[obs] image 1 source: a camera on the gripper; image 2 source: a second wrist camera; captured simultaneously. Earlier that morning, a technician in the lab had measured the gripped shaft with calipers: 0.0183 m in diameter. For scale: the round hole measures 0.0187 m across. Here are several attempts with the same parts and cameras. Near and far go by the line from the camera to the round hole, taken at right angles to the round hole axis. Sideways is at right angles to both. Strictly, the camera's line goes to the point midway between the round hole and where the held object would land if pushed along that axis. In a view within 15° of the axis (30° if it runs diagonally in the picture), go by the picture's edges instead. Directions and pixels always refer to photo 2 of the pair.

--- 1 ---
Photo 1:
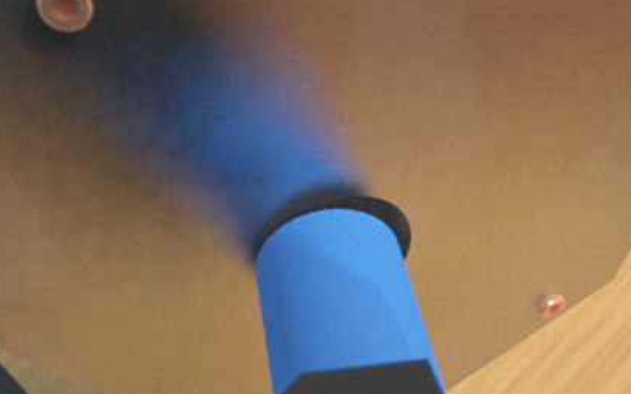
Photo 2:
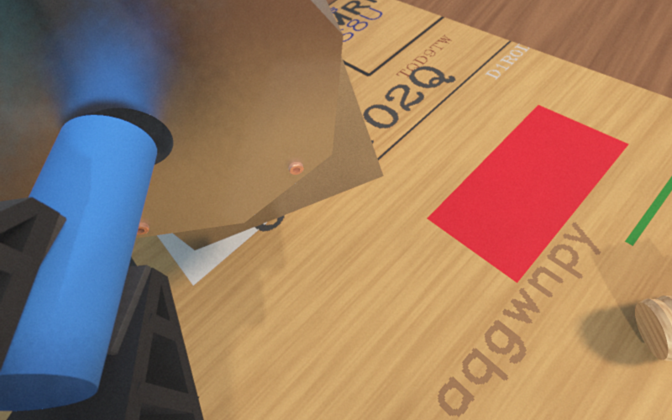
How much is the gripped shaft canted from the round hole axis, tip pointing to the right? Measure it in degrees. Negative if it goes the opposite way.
+6
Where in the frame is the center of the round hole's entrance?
(127, 140)
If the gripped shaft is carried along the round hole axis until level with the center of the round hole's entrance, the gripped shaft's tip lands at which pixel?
(111, 139)

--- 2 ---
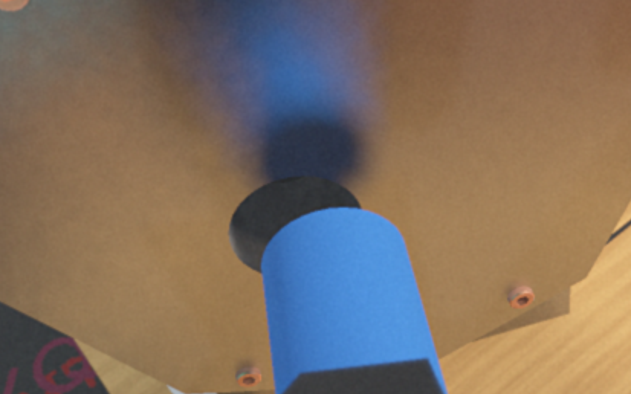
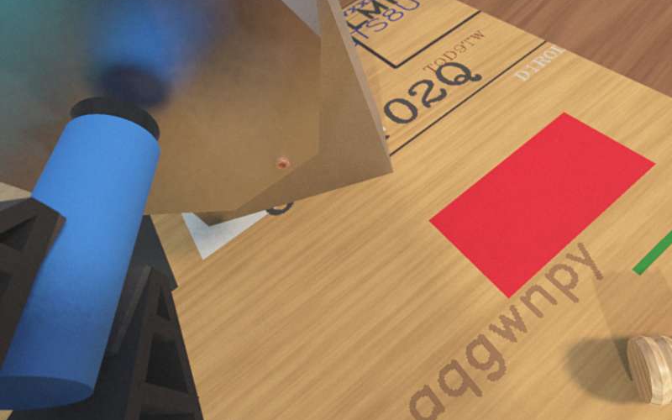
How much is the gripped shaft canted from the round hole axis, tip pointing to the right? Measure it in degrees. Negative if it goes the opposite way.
+1
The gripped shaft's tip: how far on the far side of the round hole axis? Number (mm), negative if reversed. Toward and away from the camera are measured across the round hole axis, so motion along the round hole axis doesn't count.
-5
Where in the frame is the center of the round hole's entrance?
(116, 126)
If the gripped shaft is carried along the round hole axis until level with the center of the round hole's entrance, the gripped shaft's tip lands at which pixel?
(124, 115)

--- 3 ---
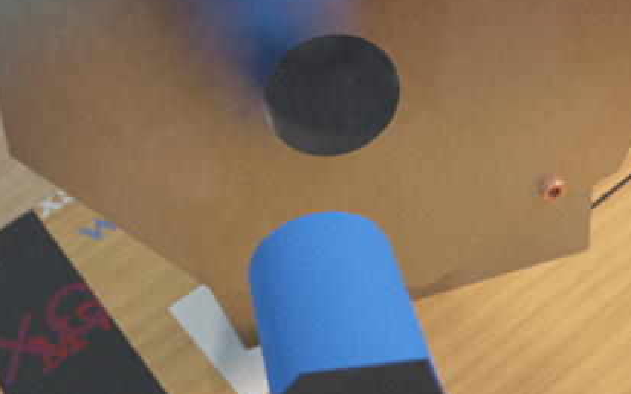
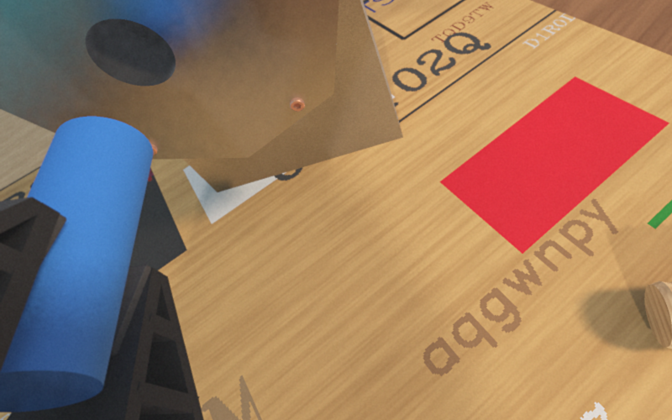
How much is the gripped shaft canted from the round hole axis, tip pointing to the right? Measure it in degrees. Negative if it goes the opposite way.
-1
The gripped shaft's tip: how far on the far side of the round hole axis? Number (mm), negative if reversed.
+11
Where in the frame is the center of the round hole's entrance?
(132, 54)
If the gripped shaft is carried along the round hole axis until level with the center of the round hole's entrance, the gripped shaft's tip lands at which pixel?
(128, 87)

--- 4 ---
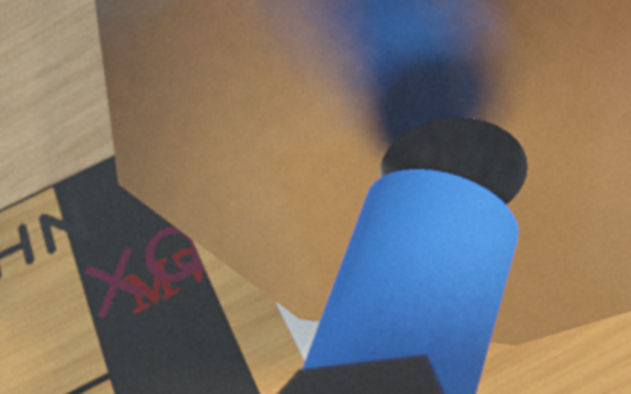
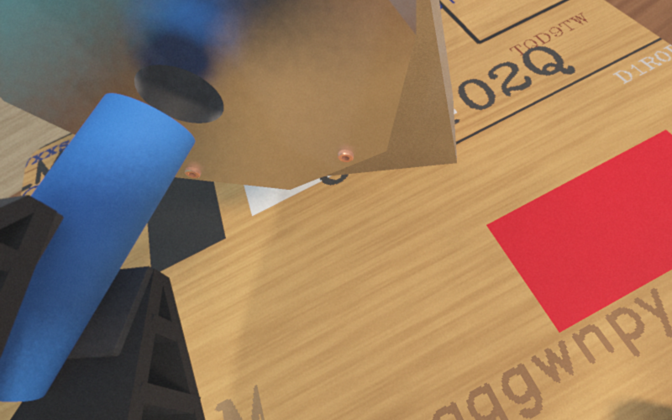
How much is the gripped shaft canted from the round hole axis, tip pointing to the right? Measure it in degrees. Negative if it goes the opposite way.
+7
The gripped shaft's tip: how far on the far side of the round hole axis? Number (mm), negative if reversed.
-1
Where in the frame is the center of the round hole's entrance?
(180, 96)
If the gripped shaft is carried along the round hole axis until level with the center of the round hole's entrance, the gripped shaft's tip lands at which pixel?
(166, 88)

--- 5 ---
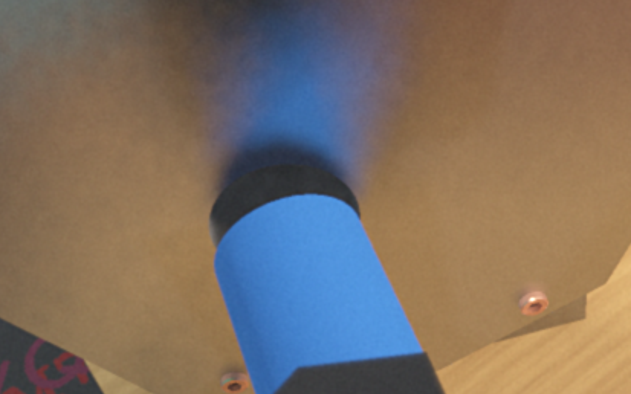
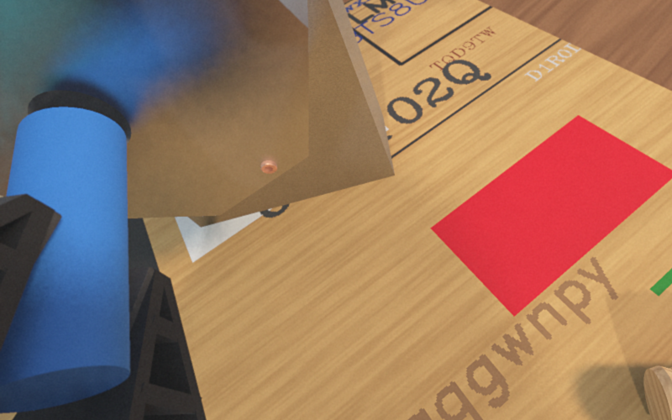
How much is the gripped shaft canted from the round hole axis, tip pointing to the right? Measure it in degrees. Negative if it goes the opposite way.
-12
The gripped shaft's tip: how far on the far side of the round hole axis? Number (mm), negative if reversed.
0
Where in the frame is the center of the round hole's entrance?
(82, 123)
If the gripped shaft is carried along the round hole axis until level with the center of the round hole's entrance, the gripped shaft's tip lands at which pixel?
(82, 123)
